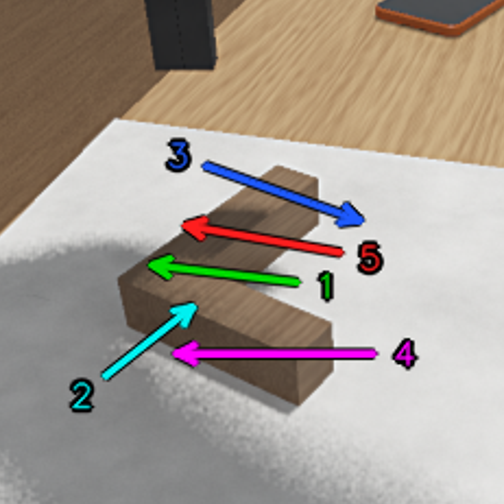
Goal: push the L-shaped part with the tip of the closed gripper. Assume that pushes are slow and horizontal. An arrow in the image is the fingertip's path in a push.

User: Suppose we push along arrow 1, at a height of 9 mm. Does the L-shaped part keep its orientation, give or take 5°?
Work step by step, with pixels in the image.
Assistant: The push goes from (296, 282) to (152, 265).
In the image, it goes mostly left.
The center of mass is at (235, 278). Projected to the push's height, it's at (236, 285).
The push's line passes above the center of mass.
Pushing left, above the center of mass, turns it counterclockwise.
Answer: No.
